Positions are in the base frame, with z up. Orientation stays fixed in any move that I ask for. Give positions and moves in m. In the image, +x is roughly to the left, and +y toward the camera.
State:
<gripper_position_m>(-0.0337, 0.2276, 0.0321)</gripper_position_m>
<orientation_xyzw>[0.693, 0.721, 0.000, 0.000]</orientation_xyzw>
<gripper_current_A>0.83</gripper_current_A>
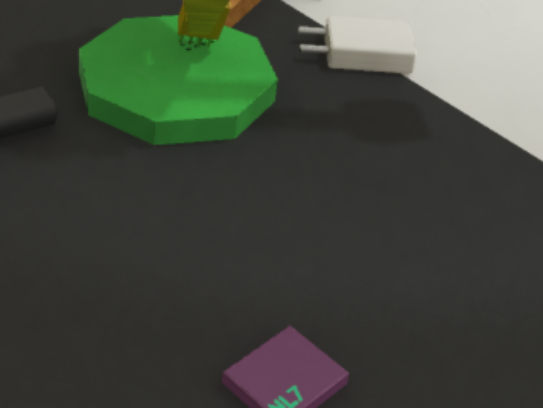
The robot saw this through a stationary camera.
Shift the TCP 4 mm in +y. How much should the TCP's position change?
(0.0000, 0.0040, 0.0000)
